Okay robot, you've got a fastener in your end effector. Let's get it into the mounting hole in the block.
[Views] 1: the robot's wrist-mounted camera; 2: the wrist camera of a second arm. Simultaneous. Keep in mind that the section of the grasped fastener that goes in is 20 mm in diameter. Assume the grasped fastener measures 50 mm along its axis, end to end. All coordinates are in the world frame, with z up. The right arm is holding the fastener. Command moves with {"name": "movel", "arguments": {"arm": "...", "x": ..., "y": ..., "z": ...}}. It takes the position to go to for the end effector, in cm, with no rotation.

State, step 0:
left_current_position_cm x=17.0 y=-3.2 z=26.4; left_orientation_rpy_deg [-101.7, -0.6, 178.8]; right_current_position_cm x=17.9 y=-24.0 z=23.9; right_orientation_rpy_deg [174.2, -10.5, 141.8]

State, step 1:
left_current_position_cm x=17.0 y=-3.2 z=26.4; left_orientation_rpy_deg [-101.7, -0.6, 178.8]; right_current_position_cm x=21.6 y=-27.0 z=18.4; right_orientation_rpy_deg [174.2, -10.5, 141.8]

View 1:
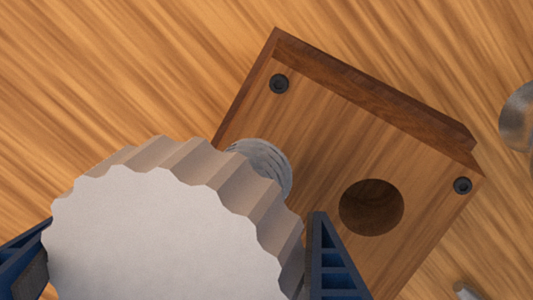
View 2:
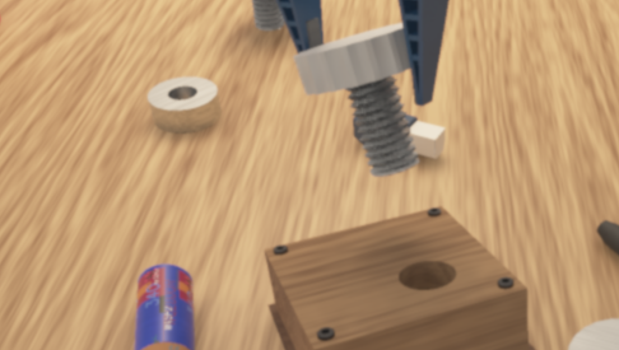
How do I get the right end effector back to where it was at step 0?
{"name": "movel", "arguments": {"arm": "right", "x": 17.9, "y": -24.0, "z": 23.9}}
